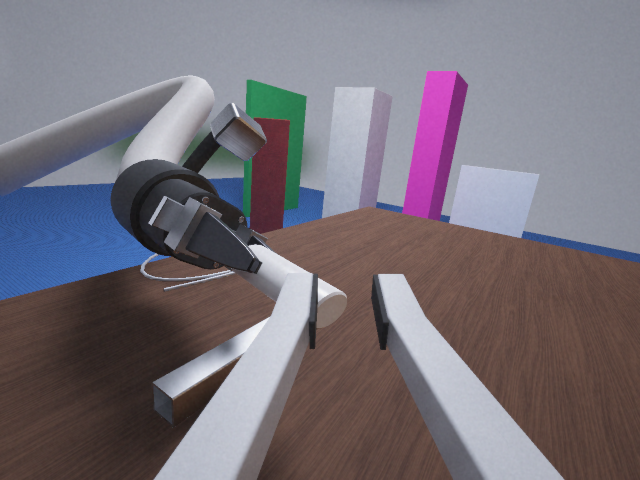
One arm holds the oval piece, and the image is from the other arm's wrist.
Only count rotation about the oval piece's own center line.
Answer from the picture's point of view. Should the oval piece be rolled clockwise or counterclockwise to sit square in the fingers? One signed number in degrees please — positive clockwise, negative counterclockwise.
30
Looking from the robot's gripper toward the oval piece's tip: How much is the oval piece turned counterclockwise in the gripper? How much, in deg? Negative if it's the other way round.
-30
